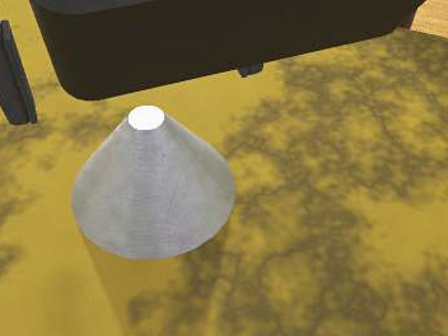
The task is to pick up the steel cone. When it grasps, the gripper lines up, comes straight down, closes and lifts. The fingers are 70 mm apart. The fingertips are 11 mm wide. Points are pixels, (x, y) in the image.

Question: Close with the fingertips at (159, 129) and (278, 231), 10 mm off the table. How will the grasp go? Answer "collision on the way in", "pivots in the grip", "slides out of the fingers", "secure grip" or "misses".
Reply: collision on the way in
